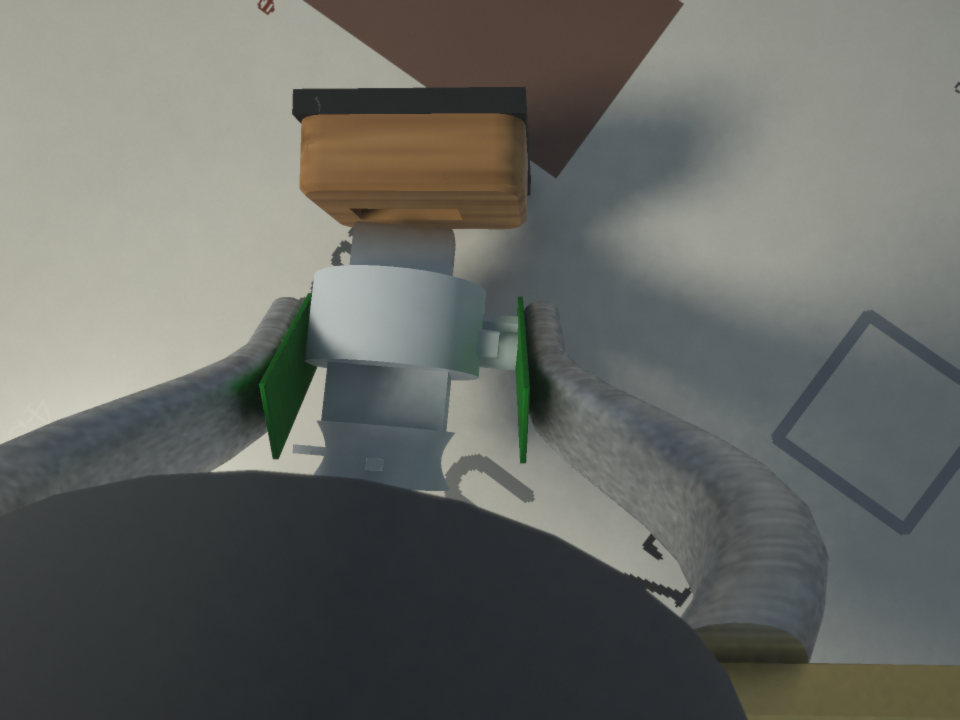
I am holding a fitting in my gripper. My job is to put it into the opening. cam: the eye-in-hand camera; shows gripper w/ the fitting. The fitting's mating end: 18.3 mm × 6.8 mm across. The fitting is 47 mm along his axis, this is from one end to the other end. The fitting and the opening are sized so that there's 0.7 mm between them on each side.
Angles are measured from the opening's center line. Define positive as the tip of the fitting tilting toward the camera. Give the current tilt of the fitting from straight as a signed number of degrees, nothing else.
-5

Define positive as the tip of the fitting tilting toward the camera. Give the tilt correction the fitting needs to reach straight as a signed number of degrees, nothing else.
5

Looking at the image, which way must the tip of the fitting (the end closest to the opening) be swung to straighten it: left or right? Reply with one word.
left
